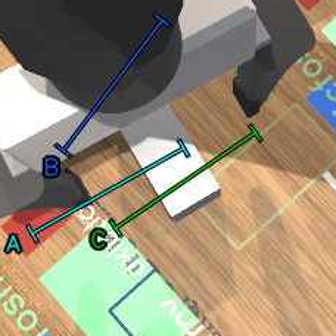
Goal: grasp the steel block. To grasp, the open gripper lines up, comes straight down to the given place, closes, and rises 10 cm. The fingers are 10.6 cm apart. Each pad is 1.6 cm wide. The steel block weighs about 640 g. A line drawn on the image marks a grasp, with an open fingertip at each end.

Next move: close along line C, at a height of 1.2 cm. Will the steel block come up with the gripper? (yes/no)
yes
